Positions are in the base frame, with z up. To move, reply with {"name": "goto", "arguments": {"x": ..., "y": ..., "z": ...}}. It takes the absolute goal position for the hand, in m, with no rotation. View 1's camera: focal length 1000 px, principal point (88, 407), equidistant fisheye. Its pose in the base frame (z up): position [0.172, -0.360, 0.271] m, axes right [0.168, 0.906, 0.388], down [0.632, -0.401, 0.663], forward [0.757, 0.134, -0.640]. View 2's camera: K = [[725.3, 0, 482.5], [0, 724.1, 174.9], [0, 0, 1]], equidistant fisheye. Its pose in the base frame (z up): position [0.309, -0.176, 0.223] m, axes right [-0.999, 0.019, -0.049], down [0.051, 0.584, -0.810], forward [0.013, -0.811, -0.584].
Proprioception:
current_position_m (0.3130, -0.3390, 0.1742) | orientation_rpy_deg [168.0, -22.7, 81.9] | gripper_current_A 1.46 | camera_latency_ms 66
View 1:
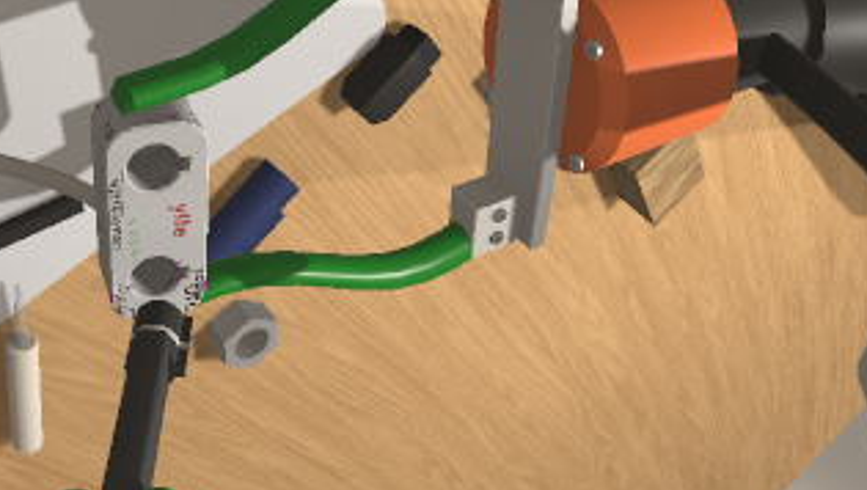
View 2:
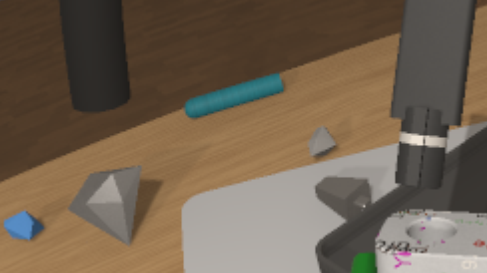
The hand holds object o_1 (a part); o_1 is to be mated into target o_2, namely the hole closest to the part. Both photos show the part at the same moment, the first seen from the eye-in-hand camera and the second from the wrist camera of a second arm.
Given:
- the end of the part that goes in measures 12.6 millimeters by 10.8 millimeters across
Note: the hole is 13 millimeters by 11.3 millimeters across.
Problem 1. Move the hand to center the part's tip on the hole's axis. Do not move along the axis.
{"name": "goto", "arguments": {"x": 0.3101, "y": -0.3374, "z": 0.1744}}
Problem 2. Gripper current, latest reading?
1.46 A
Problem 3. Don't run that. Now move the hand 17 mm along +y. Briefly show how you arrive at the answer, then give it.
Now at (0.3130, -0.3390, 0.1742)
Move by (0.0000, 0.0170, 0.0000)
x: 0.3130 + 0.0000 = 0.3130
y: -0.3390 + 0.0170 = -0.3220
z: 0.1742 + 0.0000 = 0.1742
=> {"name": "goto", "arguments": {"x": 0.3130, "y": -0.3220, "z": 0.1742}}
